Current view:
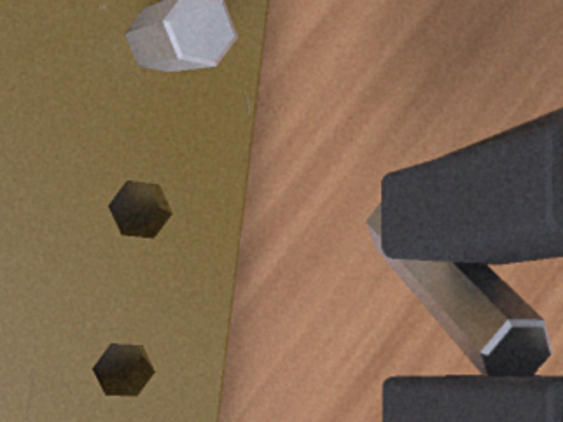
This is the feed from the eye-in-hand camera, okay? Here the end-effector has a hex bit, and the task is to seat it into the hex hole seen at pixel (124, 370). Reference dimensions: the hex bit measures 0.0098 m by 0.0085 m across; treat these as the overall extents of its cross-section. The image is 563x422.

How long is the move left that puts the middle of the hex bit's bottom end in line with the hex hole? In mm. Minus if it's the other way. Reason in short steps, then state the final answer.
Tip at (395, 221), hex hole at (124, 370)
Gap along the axis ≈ 29.3 mm
Pushed straight in, it lands at (327, 203)
Its miss has a component of 212.5 px right
Scale that way ≈ 5.9 px/mm
Offset = 212.5 / 5.9 = 36.0 mm
So: 36.0
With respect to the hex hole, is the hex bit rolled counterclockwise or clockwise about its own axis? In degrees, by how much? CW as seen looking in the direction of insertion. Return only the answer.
Counterclockwise, 3°
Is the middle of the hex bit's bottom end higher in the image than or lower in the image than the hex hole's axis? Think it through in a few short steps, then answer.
Tip at (395, 221), hex hole at (124, 370)
Gap along the axis ≈ 29.3 mm
Pushed straight in, it lands at (327, 203)
Its miss has a component of 149.1 px up in the image
Scale that way ≈ 5.86 px/mm
Offset = 149.1 / 5.86 = 25.4 mm
So: Higher
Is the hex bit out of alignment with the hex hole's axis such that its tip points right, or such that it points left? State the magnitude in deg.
Right, 2°
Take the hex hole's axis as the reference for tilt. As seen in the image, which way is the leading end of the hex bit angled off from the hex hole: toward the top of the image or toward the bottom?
top
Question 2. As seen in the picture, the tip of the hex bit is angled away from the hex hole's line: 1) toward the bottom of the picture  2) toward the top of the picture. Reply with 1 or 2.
2
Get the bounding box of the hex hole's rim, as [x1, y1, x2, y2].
[93, 343, 154, 396]
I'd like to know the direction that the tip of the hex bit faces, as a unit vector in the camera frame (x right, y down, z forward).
[-0.40, -0.48, 0.78]
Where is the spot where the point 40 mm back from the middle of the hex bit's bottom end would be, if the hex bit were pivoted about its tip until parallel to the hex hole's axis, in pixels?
(537, 259)
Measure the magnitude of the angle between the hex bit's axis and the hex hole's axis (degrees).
16°
